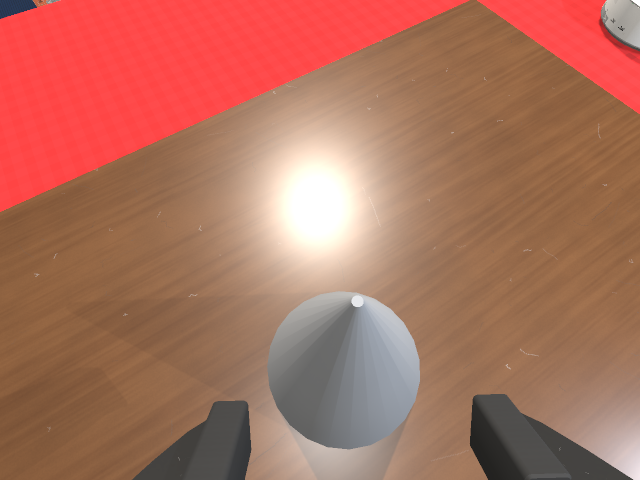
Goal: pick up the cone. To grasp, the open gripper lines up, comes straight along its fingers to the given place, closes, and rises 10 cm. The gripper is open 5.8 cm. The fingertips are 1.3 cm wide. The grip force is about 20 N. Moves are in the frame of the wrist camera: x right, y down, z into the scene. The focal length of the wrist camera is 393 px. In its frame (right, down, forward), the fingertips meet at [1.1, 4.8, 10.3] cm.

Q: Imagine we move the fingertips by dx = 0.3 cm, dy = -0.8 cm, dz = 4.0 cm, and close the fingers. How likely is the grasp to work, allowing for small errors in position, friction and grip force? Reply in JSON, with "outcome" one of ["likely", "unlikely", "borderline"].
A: {"outcome": "unlikely"}
